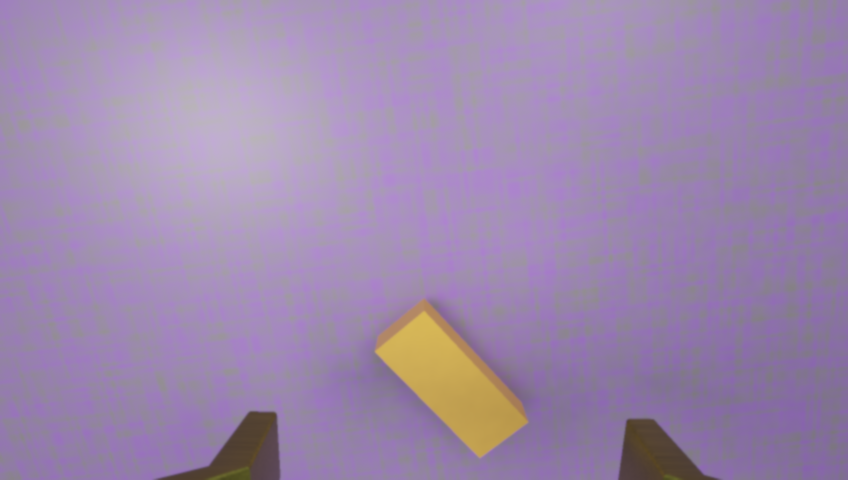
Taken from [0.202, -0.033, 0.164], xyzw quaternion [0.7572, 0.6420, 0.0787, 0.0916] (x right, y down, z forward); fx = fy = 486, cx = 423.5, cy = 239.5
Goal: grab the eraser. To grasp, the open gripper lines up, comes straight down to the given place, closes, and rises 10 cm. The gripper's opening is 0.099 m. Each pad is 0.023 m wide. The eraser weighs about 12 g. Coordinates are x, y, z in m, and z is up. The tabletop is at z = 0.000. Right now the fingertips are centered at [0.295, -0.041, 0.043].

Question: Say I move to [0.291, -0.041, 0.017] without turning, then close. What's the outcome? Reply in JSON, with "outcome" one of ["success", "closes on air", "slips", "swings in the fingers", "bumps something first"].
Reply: {"outcome": "closes on air"}
